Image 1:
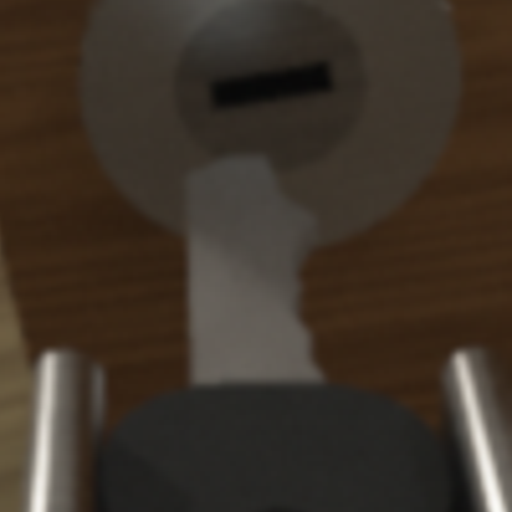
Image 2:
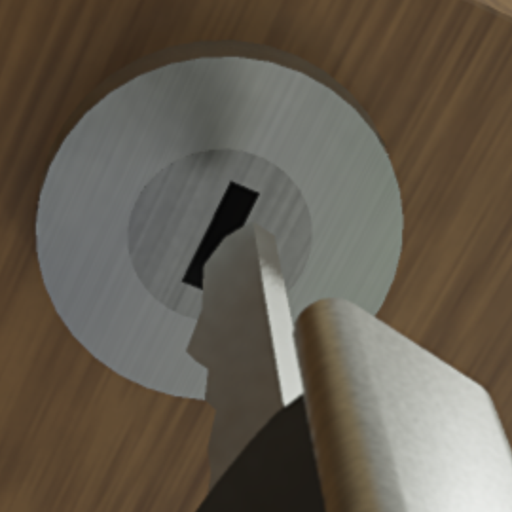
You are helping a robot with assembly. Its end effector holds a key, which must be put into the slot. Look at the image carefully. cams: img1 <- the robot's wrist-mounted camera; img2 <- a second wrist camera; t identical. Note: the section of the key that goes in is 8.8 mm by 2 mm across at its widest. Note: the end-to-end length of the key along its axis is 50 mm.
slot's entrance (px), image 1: (271, 85)
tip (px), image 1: (246, 168)
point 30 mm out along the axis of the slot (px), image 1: (294, 277)
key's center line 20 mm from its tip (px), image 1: (258, 306)
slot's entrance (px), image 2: (220, 237)
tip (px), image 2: (225, 258)
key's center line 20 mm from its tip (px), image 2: (242, 383)
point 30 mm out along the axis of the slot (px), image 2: (243, 418)
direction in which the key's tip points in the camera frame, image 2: [-0.04, -0.53, 0.85]
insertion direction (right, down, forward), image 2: [-0.04, -0.53, 0.85]
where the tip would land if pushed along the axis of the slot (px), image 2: (218, 204)
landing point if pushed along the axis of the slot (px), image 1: (241, 107)
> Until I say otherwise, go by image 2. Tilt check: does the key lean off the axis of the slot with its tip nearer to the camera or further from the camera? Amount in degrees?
0.0°
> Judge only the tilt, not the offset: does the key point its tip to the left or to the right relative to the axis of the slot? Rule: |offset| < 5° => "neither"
neither
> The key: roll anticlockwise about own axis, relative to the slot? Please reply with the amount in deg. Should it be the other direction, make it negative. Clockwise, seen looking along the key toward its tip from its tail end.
-10.5
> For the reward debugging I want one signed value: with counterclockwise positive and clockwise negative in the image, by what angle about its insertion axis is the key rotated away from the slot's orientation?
-10.5°
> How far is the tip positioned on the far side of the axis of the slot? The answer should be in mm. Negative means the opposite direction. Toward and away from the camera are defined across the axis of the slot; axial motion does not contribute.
-3
